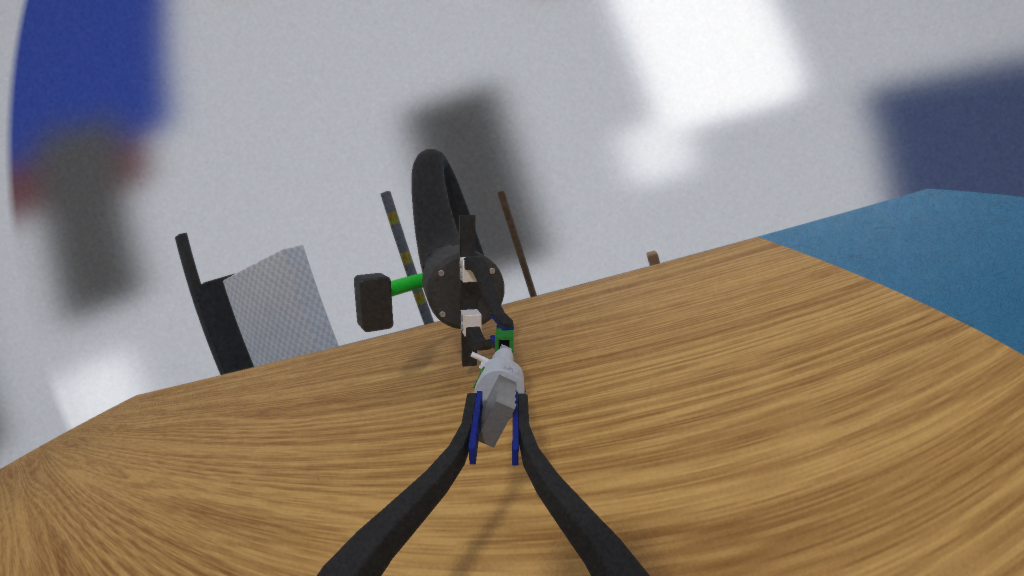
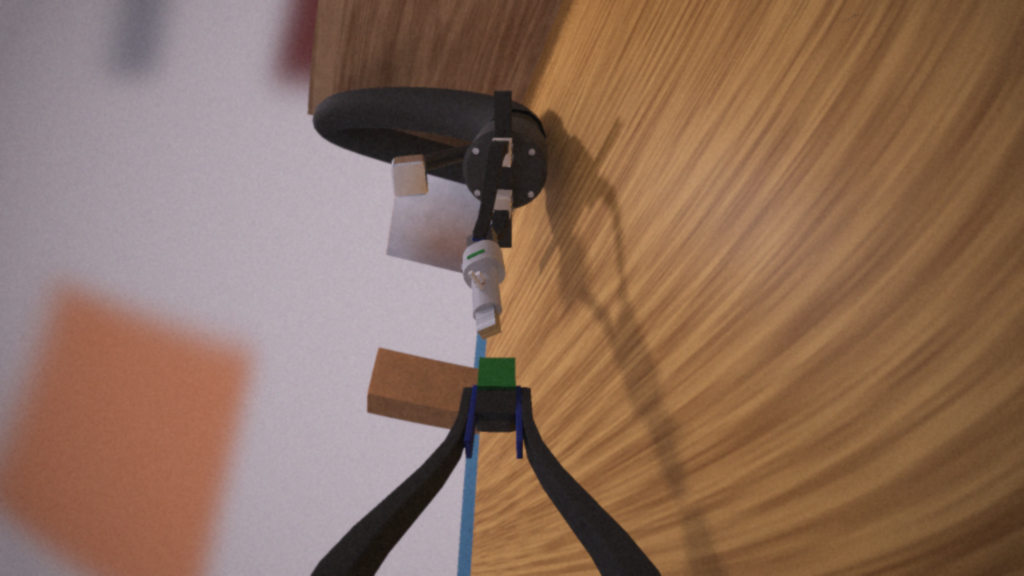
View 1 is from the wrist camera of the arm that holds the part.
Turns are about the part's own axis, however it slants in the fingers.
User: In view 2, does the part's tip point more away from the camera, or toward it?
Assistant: toward
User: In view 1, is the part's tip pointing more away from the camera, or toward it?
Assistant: away
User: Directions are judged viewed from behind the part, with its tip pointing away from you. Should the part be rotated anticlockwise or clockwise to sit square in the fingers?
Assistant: anticlockwise
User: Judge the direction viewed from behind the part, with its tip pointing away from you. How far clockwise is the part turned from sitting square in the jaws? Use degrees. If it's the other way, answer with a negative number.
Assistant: 25.0
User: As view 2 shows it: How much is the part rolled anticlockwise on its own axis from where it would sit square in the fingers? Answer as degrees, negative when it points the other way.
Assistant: 25.0
